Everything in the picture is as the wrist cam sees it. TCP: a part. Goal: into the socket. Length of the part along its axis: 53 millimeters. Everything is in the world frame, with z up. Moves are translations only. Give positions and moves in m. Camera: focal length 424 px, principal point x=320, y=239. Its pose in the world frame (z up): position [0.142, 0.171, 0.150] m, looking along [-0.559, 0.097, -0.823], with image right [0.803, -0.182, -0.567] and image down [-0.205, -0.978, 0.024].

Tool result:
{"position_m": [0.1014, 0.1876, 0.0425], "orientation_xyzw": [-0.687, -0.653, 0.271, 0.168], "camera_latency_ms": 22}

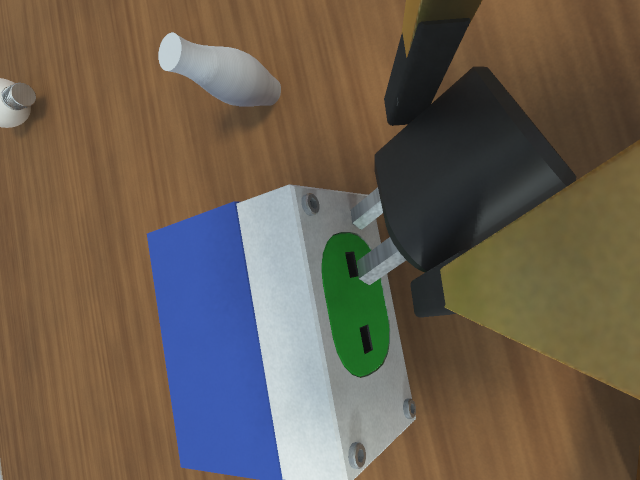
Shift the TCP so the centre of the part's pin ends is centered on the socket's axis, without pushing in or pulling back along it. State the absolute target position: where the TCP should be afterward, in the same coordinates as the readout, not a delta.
[0.1014, 0.1717, 0.0404]
